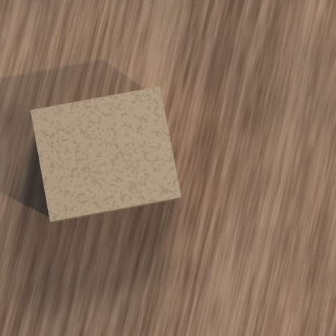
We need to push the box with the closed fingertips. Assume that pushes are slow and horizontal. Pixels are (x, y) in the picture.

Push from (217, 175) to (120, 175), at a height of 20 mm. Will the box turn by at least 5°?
Yes.

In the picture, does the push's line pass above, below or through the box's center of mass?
Below it
